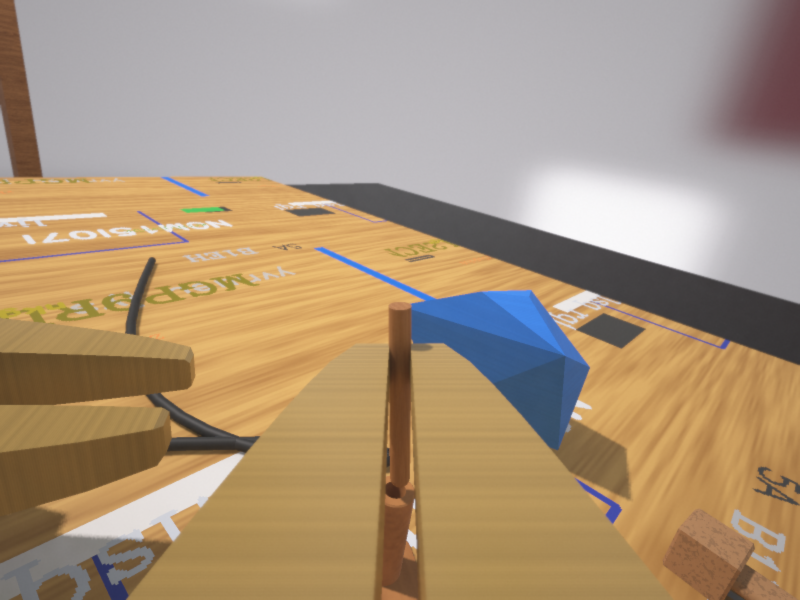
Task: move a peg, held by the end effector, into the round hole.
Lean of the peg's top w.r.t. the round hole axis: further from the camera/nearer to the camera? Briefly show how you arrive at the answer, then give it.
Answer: If it were straight, the peg would be seen about 46° from end-on
It's seen about 48° from end-on
Its top leans 48 - 46 = 2° further from the camera, so its tip points nearer to the camera
So: further
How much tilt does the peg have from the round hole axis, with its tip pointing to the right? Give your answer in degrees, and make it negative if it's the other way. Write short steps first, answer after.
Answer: Tip at [400, 484]
50 mm back along its center line: [400, 313]
If it were straight, that would be at [428, 318]
The difference has a component of 29.3 px to the left
At about 4.32 px/mm, that's 29.3 / 4.32 = 6.8 mm
Its top leans asin(6.8 / 50) = 8° that way, so its tip points to the right
So: 8
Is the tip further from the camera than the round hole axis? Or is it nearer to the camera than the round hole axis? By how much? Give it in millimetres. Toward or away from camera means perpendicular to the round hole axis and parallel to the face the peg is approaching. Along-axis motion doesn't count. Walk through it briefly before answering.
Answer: Tip at [400, 484], round hole at [395, 489]
Gap along the axis ≈ 3.2 mm
Pushed straight in, it lands at [398, 493]
Its miss has a component of 2.9 px nearer to the camera
Scale that way ≈ 2.78 px/mm
Offset = 2.9 / 2.78 = 1.0 mm
So: 1.0 mm nearer
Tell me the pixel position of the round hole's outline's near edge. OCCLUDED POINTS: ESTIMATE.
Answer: [393, 498]
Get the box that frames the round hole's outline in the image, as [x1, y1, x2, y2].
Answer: [383, 481, 406, 498]
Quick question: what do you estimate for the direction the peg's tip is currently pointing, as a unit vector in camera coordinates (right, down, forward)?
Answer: [0.00, 0.94, 0.34]
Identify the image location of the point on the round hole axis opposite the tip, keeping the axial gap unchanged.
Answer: [396, 481]
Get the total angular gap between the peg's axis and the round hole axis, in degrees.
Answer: 8
